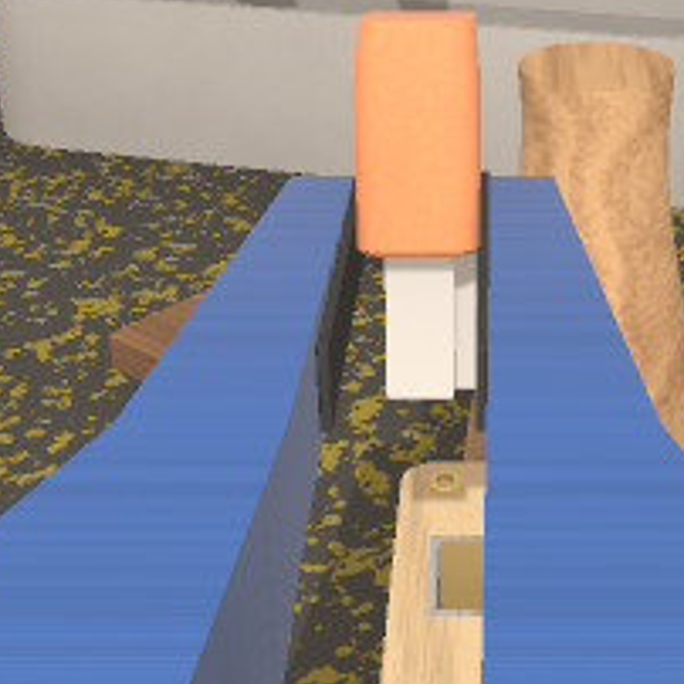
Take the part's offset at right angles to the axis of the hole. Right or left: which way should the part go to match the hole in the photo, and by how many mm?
Right, 4.6 mm
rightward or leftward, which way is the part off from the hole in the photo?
leftward
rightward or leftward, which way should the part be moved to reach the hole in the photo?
rightward
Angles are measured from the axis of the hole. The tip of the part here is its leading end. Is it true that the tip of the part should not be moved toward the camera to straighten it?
Yes
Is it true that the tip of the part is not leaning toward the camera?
No
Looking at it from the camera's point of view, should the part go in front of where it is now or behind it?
behind
